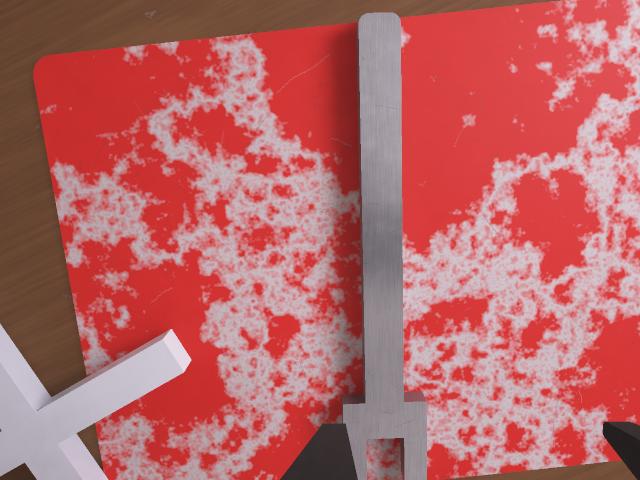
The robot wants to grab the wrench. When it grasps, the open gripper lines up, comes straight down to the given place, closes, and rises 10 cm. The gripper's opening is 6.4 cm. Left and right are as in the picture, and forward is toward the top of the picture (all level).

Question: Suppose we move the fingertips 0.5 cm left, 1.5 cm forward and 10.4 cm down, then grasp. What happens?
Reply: It's held firmly, and lifts cleanly.
